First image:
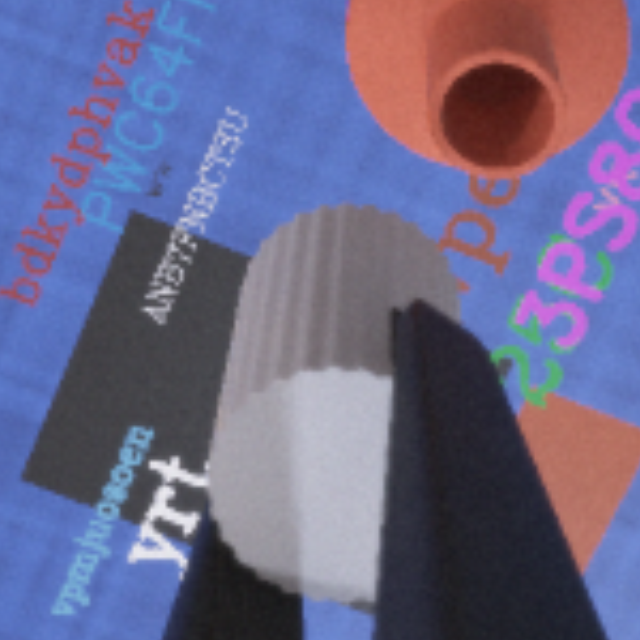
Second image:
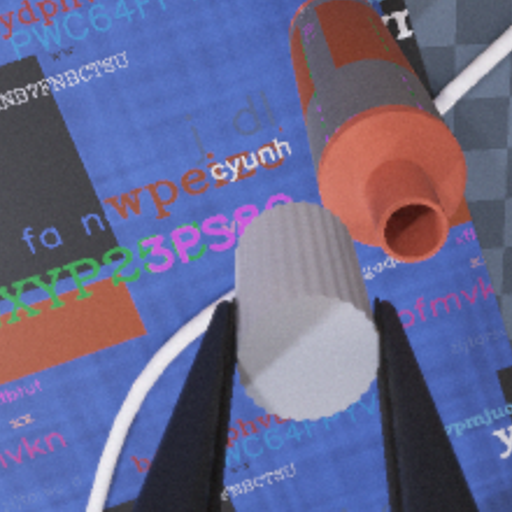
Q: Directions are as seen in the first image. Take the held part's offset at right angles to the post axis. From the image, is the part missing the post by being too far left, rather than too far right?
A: Yes

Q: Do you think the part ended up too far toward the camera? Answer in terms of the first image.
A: No

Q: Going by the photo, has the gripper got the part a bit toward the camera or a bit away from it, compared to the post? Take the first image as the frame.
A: A bit away from the camera, 15.7 mm.

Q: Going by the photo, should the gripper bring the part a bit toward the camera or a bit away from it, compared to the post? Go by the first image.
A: A bit toward the camera, 15.7 mm.
